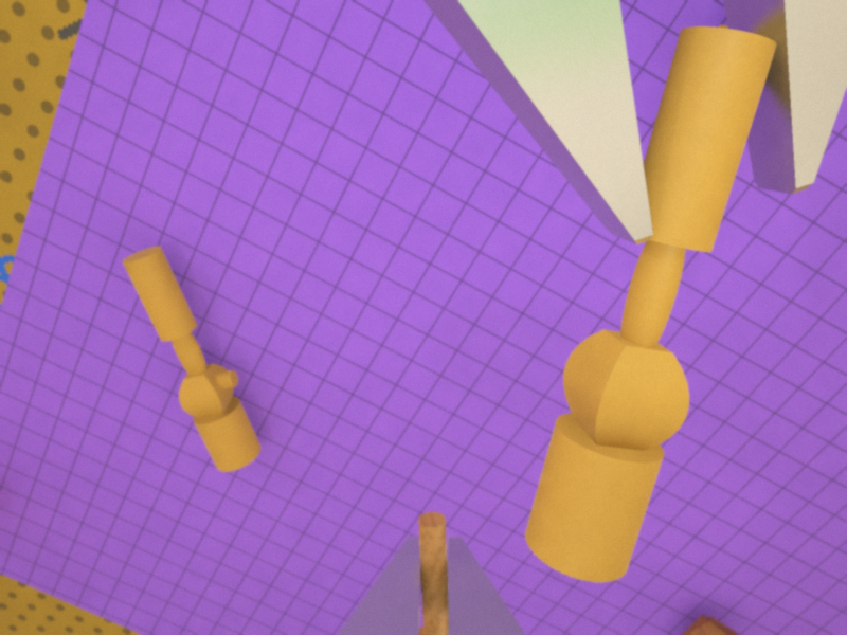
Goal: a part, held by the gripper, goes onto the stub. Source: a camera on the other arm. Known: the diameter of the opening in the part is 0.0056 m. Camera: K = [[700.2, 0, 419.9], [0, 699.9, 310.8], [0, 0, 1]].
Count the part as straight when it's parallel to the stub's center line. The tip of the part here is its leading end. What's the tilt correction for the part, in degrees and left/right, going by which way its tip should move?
14° right
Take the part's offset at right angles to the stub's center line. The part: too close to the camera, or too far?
Too close
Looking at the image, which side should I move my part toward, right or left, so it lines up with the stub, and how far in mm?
Left, 24.5 mm
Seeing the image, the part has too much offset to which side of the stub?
The right
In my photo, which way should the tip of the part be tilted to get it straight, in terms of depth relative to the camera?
Away from the camera
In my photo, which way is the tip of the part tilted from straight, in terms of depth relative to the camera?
Toward the camera
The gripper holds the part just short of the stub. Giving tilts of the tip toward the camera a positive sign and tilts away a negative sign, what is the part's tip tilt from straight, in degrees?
+4°
